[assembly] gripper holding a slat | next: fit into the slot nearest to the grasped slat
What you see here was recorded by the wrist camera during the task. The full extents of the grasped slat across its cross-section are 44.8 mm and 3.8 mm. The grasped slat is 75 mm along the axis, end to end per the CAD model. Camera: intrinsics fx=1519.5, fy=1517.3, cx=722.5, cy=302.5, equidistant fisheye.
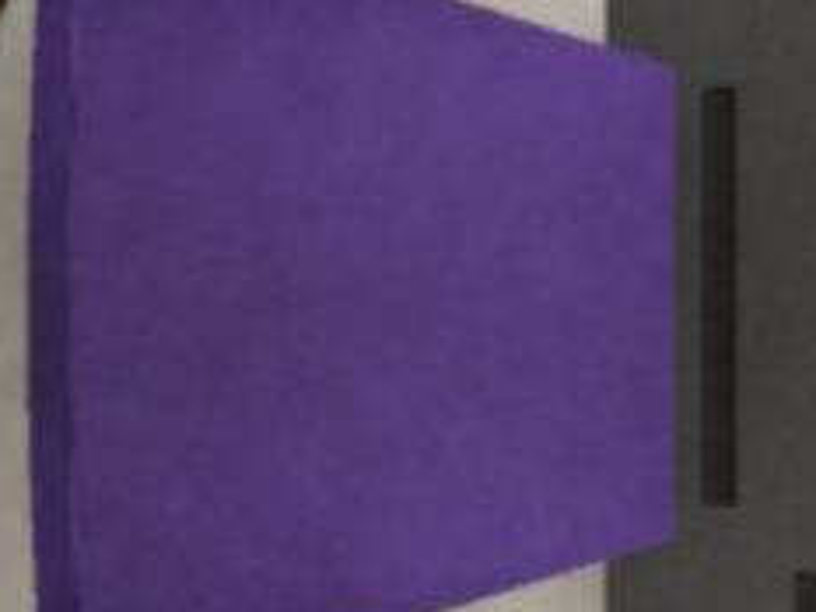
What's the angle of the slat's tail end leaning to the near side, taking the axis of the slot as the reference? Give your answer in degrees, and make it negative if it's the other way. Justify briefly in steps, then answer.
If it were straight, the slat would be seen about 26° from end-on
It's seen about 26° from end-on
Its tail end leans 26 - 26 = 0°
Final answer: 0
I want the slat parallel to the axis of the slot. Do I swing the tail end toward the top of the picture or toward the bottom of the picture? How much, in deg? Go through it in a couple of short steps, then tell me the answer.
Tip at (656, 303)
50 mm back along its center line: (328, 302)
If it were straight, that would be at (330, 303)
The difference has a component of 0.0 px toward the top of the picture
At about 15.13 px/mm, that's 0.0 / 15.13 = 0.0 mm
Its tail end leans asin(0.0 / 50) = 0° that way
Final answer: 0 degrees
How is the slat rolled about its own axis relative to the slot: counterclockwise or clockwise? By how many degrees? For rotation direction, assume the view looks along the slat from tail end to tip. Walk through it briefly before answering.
Across its tip, its midline runs from (656, 536) to (656, 69)
Matched to the slot, that would run from (656, 536) to (656, 69)
So it's rolled about 0°
Final answer: 0 degrees
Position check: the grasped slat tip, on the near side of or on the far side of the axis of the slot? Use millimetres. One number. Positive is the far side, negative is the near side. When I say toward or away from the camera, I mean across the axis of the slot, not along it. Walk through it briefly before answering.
Tip at (656, 303), slot at (719, 295)
Gap along the axis ≈ 19.3 mm
Pushed straight in, it lands at (734, 303)
Its miss has a component of 15.5 px to the near side
Scale that way ≈ 8.64 px/mm
Offset = 15.5 / 8.64 = 1.8 mm
Final answer: -1.8
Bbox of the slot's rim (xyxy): [701, 84, 737, 506]
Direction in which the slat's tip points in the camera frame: [0.39, 0.00, 0.92]
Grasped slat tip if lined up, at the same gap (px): (639, 294)
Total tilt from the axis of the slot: 0 degrees
